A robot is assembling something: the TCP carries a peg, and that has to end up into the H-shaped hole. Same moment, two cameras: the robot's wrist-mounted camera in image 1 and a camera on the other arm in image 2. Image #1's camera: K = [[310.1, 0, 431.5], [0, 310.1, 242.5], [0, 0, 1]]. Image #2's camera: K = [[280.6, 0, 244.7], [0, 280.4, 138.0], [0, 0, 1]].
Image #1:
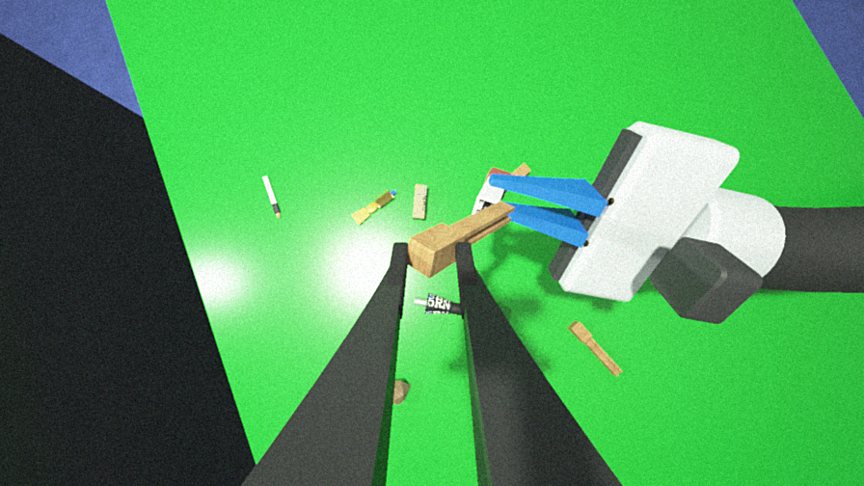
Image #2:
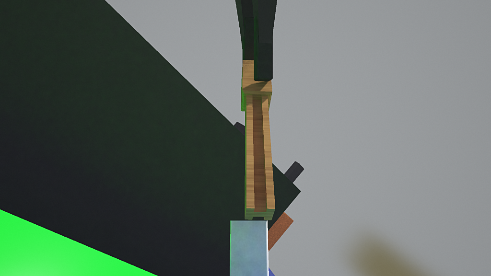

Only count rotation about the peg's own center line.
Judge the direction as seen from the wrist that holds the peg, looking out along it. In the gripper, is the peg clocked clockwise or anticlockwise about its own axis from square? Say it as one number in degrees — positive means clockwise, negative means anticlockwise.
12
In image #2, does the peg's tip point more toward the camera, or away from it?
toward
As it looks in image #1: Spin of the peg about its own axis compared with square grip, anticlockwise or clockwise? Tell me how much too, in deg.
clockwise, 12 deg
